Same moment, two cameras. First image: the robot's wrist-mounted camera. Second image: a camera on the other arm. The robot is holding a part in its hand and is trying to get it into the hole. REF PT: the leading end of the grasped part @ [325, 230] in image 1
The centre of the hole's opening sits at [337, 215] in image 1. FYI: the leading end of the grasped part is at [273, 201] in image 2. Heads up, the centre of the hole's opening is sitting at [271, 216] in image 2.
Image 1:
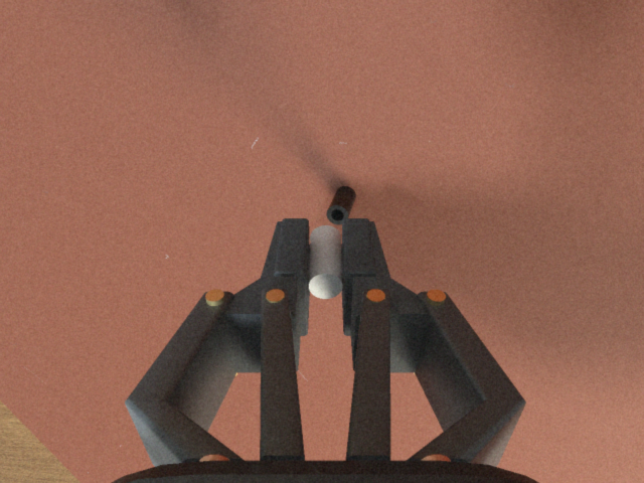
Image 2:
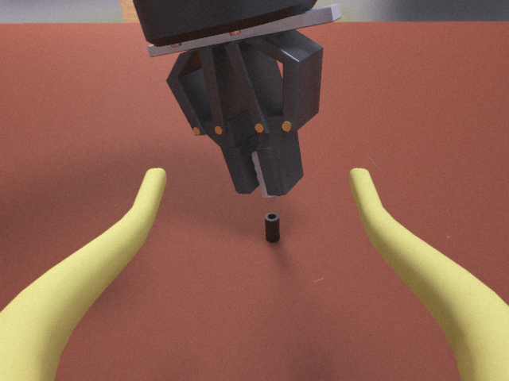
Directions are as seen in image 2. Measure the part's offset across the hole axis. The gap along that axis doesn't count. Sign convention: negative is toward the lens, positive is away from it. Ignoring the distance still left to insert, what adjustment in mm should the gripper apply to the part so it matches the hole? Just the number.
1
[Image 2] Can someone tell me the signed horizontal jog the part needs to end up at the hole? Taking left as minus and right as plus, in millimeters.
-1 mm
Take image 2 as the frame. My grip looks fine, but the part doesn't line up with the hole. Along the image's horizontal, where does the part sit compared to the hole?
To the right of it.
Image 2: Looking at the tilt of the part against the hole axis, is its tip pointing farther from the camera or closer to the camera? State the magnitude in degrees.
Hard to tell from this view: somewhere between 14° closer and 24° farther. I'd look again from closer, or from another side.
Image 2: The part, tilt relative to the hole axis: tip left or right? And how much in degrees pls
Hard to tell from this view: probably between 1° left and 37° right. A closer look or another angle would help.
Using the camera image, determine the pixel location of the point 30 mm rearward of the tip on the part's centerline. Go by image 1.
[325, 285]
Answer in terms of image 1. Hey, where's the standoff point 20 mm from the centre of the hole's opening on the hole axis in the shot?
[325, 243]
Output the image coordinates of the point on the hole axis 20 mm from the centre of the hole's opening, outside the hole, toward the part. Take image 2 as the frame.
[270, 188]
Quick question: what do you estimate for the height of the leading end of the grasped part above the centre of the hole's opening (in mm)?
12 mm
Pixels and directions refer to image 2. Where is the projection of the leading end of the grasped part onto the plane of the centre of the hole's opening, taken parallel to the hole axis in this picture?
[273, 217]
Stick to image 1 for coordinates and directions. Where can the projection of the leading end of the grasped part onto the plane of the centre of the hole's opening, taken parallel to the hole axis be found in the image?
[333, 213]
